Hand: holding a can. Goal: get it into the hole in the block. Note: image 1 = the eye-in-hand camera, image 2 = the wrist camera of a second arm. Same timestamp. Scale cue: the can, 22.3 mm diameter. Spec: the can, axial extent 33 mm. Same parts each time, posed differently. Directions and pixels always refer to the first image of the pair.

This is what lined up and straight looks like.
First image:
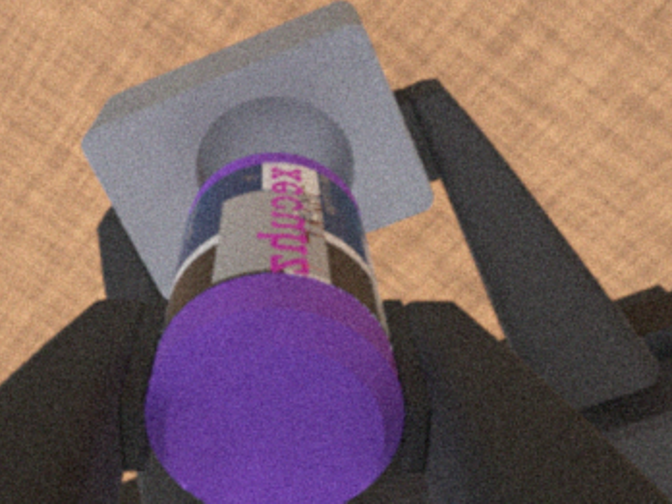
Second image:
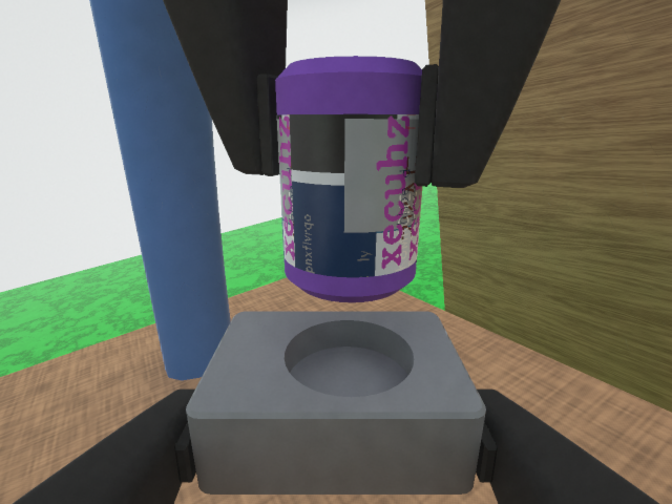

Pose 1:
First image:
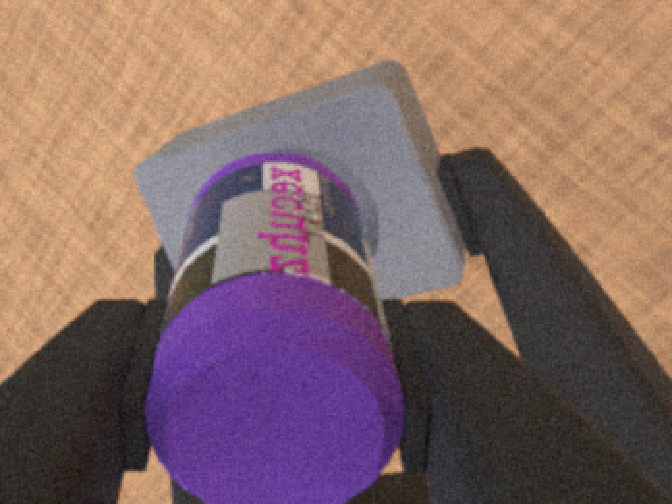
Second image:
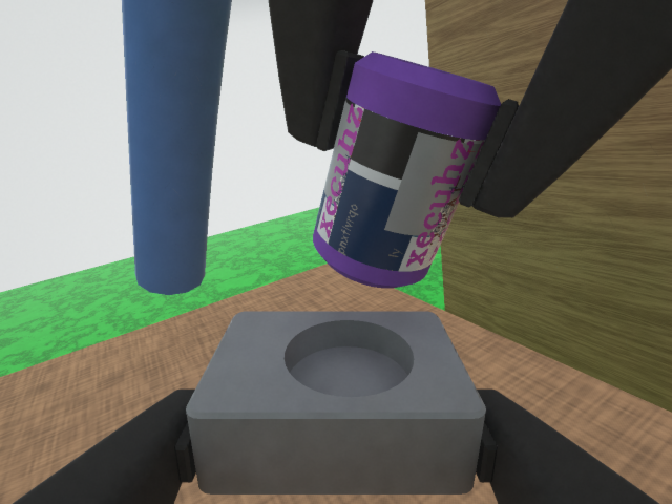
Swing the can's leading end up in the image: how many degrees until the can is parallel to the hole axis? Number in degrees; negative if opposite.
-4
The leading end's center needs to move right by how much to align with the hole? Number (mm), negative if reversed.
-0.7
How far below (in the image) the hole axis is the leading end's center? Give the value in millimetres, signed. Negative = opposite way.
-7.6
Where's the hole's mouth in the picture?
[302, 221]

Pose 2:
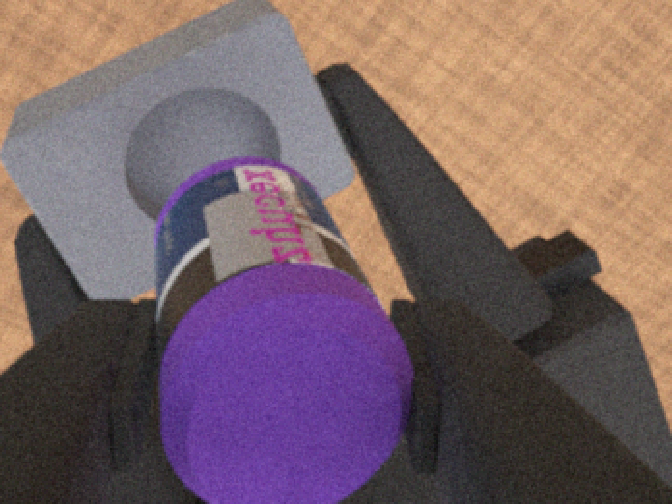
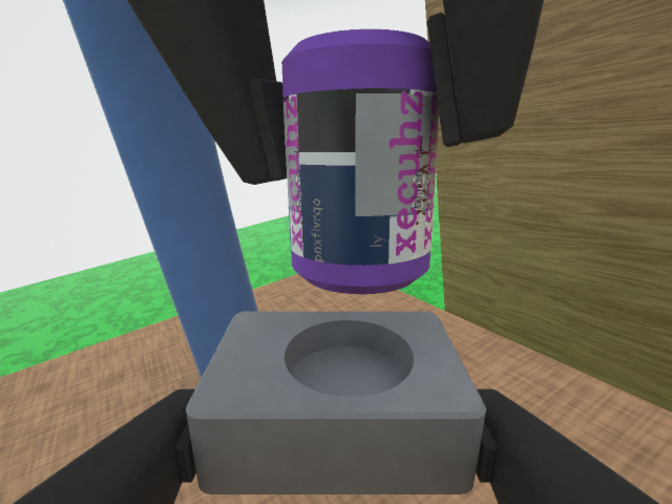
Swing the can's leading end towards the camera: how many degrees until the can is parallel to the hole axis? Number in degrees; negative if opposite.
3
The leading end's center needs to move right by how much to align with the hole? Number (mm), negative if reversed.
-2.0
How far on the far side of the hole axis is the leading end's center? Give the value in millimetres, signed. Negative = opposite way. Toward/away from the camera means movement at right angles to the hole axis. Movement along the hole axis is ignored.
2.5
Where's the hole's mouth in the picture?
[204, 162]
